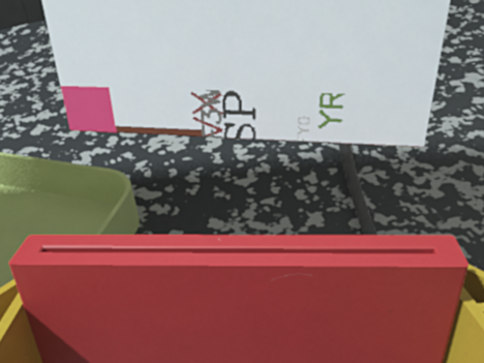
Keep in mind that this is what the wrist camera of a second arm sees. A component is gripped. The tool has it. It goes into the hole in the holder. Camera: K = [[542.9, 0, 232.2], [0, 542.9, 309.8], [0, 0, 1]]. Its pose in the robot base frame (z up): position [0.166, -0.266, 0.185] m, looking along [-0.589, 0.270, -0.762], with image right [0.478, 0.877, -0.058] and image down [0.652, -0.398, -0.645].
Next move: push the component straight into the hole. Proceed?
Not yet. Roll the component 9 deg anticlockwise, as seen from its rear end. Move the component 1.0 mm to the left and 15.9 mm nearer to the camera. Then slide it straight in.
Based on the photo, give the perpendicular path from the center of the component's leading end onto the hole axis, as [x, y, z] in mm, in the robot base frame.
[13.4, -8.0, 3.4]
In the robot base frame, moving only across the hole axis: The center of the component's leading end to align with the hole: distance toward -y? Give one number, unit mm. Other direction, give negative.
+8.0
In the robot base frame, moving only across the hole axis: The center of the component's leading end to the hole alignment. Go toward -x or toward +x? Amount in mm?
+x, 13.4 mm
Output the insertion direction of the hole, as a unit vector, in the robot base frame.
[0.18, -0.12, -0.98]
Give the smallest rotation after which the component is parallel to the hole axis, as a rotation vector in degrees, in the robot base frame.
[0, 0, 0]
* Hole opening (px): (233, 249)
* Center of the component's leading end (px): (235, 137)
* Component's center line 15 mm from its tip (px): (232, 26)
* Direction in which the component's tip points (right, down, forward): [0.04, 0.79, 0.61]
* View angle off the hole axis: 59 deg
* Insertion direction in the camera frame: [0.04, 0.79, 0.61]
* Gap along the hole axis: 9.9 mm
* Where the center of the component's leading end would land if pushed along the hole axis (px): (237, 198)
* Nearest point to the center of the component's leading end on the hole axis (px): (230, 182)
